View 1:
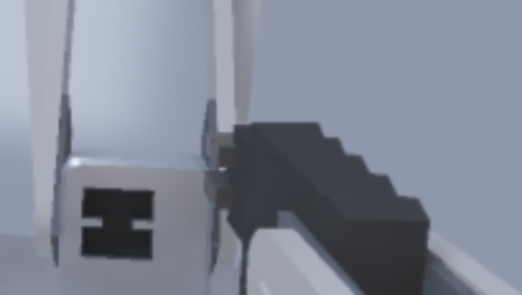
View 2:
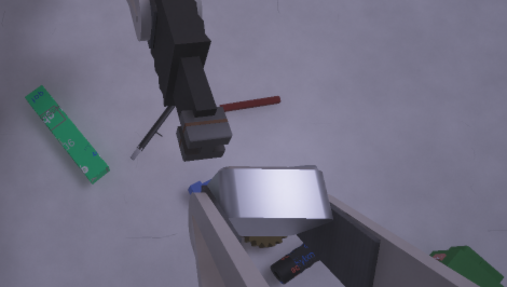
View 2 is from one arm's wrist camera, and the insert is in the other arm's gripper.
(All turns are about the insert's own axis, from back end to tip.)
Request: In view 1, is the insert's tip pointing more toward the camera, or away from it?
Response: away
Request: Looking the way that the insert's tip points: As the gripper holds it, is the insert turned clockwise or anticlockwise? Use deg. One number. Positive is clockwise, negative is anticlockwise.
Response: 0
